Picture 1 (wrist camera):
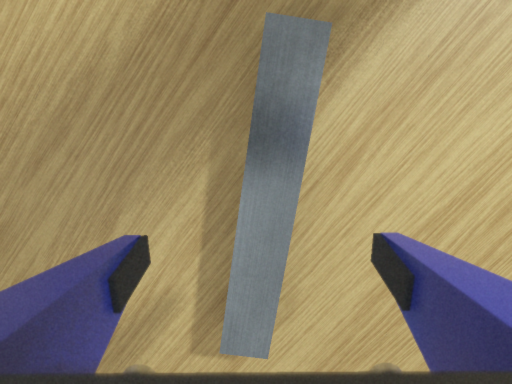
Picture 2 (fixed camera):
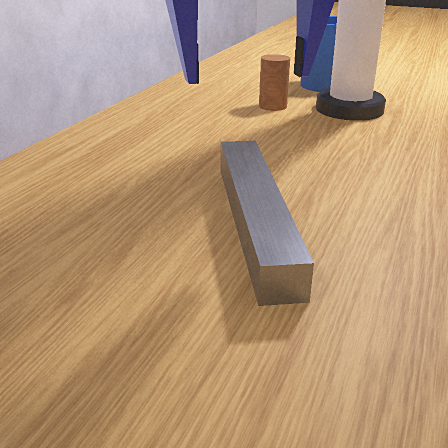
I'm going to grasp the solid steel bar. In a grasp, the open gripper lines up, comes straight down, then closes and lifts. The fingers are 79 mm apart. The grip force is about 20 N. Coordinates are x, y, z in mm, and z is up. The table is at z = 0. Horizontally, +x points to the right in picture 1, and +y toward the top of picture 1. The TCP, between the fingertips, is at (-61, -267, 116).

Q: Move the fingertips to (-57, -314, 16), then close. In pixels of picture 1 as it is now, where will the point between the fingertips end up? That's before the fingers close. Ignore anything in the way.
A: (265, 242)

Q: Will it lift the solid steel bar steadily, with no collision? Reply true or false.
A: false
